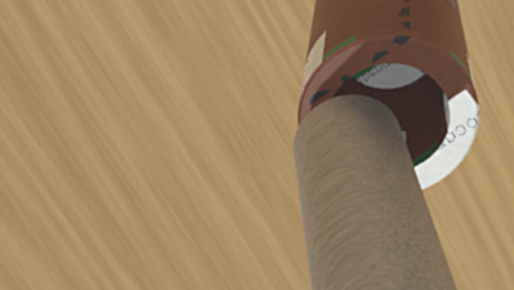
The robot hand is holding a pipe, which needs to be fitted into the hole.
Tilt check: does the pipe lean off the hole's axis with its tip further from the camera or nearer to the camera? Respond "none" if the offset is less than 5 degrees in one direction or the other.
none
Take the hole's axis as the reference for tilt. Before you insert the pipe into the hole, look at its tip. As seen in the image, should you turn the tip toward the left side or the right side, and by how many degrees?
The right side, 8.2 degrees
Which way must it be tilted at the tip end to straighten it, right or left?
right
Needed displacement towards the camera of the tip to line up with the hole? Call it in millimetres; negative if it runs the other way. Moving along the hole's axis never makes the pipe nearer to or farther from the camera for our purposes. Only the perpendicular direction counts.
+1.7
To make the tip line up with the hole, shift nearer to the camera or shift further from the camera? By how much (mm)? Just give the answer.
nearer, 1.7 mm
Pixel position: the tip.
(348, 143)
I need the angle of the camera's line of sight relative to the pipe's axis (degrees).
29.5 degrees
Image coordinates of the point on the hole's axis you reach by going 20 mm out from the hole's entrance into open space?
(391, 209)
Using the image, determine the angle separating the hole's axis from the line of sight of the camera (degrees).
28.6 degrees
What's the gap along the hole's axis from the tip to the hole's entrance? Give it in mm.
3.1 mm
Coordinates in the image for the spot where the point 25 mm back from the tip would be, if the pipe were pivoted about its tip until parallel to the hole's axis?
(341, 270)
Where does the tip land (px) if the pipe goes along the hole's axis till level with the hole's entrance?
(348, 131)
